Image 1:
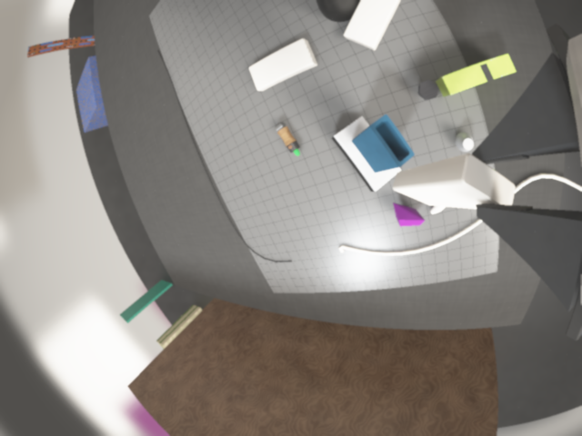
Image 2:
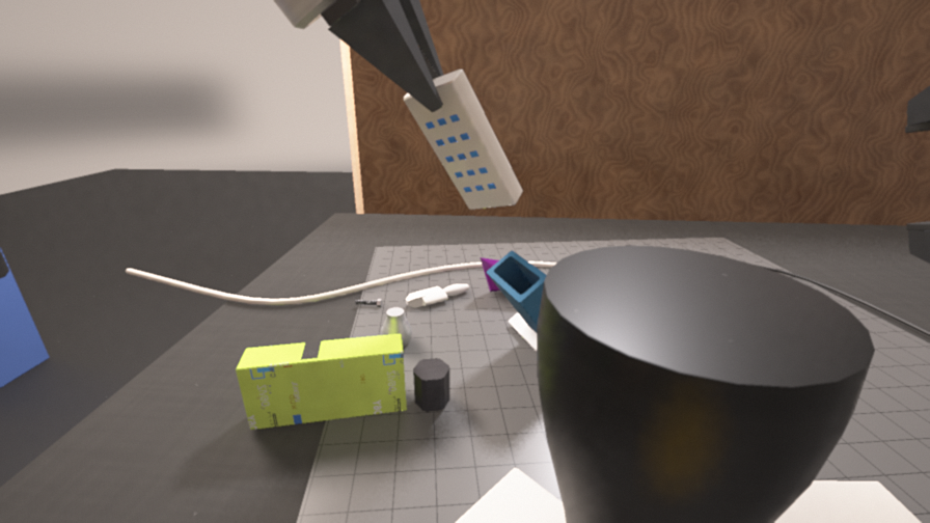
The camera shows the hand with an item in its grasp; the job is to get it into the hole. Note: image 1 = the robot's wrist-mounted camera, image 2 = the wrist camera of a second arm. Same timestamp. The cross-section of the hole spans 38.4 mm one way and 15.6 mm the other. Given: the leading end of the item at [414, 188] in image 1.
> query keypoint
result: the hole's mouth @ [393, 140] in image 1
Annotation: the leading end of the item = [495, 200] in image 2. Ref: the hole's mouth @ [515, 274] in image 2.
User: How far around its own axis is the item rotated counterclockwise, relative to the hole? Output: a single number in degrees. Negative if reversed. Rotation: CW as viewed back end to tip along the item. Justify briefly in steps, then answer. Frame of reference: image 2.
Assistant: Across its tip, its midline runs from [474, 203] to [518, 198]
Matched to the hole, that would run from [483, 193] to [508, 208]
So it's rolled about 34° counterclockwise
So: 34
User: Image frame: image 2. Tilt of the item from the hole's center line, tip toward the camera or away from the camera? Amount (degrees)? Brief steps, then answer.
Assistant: Tip at [495, 200]
50 mm back along its center line: [460, 136]
If it were straight, that would be at [454, 139]
The difference has a component of 1.4 px toward the camera
At about 0.52 px/mm, that's 1.4 / 0.52 = 2.7 mm
Its back end leans asin(2.7 / 50) = 3° that way, so its tip points away from the camera
So: away, 3 degrees
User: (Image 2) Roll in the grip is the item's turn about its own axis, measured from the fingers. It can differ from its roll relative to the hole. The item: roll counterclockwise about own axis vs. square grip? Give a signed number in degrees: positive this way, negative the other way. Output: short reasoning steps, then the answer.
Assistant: Across its tip, its midline runs from [474, 203] to [518, 198]
Square in the fingers, that would run from [471, 210] to [520, 191]
So it's rolled about 24° clockwise
So: -24
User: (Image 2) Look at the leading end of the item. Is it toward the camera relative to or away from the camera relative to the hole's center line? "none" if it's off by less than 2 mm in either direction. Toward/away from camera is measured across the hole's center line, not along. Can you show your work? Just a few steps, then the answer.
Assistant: Image 2: tip at [495, 200], hole at [515, 274]
Image 1: tip at [414, 188], hole at [393, 140]
Let g be the gap along the axis, d the offset away from image 2's camera, and s the offset to the right in image 2
s ≈ 16.3 mm
In image 2 it looks 46.8 mm out along the axis: 0.8 g + 0.6 d - 0.02 s = 46.8
In image 1 it looks 40.4 mm across the axis (down is positive): 1.0 d - 0.03 s = 40.4
Solving: g = 28.2 mm, d = 40.9 mm
So: away
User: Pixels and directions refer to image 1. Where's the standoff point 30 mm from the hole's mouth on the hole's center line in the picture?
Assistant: [409, 132]
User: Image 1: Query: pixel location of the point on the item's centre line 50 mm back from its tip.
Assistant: [451, 186]
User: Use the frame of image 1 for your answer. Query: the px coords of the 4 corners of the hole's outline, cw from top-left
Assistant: [374, 127], [386, 118], [410, 153], [399, 162]
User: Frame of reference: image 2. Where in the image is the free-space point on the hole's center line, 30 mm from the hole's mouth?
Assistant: [490, 240]
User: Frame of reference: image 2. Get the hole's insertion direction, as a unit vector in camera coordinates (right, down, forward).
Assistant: [0.54, 0.67, 0.51]
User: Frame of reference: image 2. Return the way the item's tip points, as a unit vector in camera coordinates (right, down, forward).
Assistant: [0.47, 0.68, 0.56]
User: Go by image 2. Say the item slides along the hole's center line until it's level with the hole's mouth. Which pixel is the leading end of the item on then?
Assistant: [515, 231]
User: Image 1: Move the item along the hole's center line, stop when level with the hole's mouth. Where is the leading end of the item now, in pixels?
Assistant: [397, 189]
